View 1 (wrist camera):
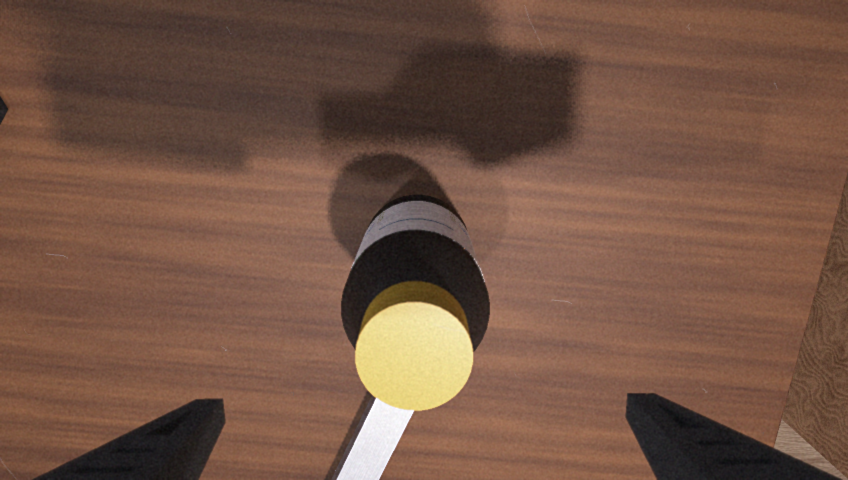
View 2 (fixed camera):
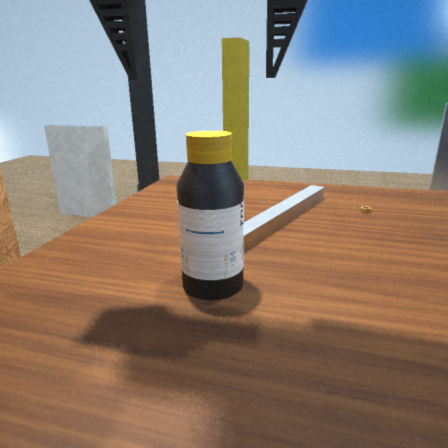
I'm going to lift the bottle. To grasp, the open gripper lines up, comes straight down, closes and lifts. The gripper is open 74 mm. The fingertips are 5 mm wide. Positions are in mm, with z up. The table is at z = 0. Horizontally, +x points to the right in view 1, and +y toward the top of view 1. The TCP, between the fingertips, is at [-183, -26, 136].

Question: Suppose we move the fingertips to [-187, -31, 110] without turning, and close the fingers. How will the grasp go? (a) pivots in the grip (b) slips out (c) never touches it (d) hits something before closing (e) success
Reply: c

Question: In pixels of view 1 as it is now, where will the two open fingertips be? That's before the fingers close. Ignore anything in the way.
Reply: [245, 372] and [569, 368]

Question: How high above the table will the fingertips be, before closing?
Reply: 110 mm

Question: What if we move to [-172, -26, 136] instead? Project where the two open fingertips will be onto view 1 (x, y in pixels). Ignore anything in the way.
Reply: [282, 410] and [684, 405]

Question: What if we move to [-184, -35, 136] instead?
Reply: [219, 451] and [613, 445]
